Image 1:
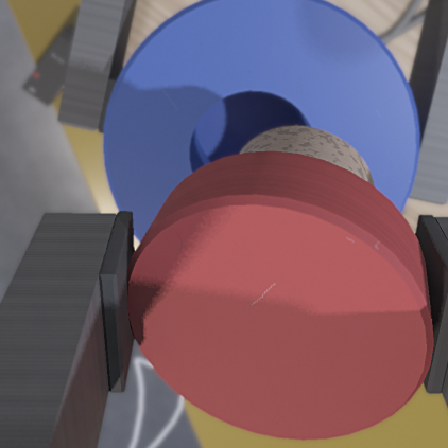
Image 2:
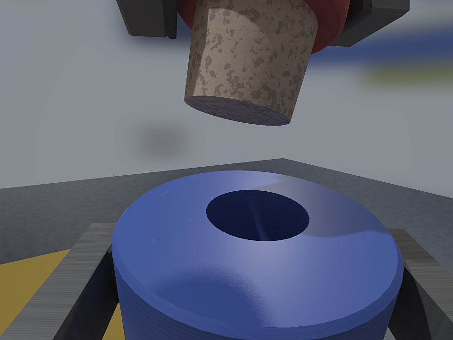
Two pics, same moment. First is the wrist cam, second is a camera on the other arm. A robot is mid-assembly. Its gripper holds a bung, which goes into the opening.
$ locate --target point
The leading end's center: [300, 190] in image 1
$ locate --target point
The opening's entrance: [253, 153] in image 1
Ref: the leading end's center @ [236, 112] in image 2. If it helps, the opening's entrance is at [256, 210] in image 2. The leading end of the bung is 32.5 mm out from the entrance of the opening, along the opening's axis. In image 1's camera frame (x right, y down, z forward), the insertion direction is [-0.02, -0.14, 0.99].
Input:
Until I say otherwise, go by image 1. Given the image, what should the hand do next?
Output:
Swing the bung's tail end 14° to the right and 15° toward the top of the picture, pivoting on its leading end. Move the bung 0.83 cm to the left. Then guide it straight in.
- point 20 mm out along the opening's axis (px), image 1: [257, 175]
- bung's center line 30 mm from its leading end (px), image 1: [278, 288]
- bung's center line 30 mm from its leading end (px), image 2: [258, 7]
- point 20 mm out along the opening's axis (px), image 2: [260, 153]
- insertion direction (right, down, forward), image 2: [-0.02, 0.94, 0.34]
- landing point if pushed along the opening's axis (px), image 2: [232, 213]
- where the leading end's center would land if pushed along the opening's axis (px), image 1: [284, 152]
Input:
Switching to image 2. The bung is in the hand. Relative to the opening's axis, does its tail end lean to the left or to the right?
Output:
right
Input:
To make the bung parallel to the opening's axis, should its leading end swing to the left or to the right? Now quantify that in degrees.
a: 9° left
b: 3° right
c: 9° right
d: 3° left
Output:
c
